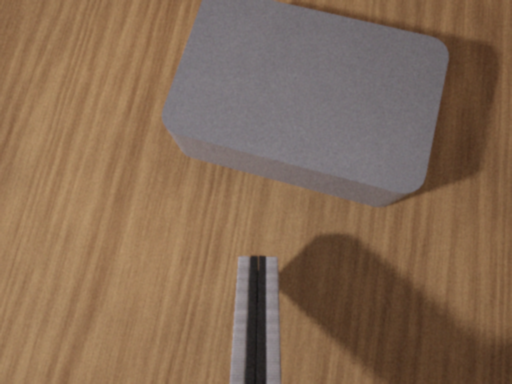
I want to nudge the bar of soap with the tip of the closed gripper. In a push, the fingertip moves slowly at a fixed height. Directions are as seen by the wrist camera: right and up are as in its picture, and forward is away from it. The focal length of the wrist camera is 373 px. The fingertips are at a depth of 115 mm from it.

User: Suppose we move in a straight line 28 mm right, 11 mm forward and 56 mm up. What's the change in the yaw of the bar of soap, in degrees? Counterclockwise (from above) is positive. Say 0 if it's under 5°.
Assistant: 29

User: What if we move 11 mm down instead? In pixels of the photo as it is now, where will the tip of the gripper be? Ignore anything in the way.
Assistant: (259, 307)

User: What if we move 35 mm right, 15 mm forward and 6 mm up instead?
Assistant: (359, 246)

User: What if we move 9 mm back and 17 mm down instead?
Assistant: (258, 338)
